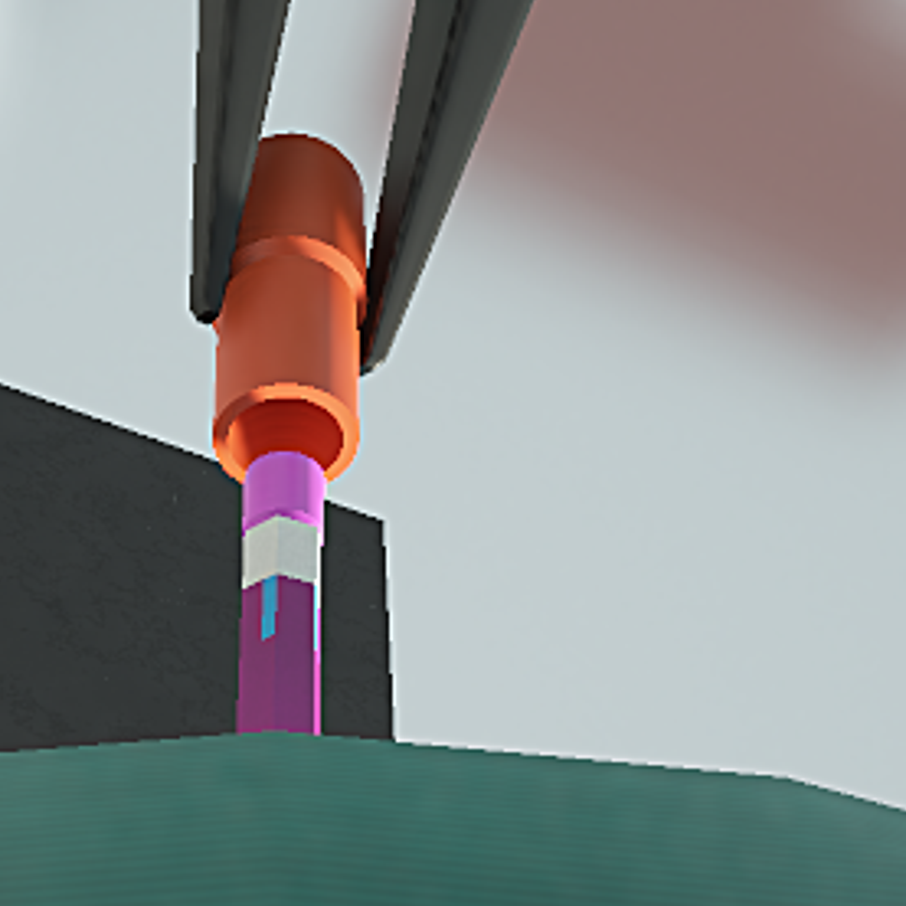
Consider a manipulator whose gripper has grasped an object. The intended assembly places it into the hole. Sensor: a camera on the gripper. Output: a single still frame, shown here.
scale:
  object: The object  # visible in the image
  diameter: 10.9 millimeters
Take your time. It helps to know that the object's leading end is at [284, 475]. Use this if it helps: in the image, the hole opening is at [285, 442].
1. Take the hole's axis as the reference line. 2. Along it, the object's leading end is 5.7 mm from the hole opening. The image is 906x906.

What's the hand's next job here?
It's lined up and straight, so push it straight in.
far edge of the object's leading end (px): [284, 497]
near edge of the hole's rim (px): [286, 397]
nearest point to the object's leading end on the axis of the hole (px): [285, 475]
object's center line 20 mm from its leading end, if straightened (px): [283, 598]
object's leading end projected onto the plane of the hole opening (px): [285, 442]
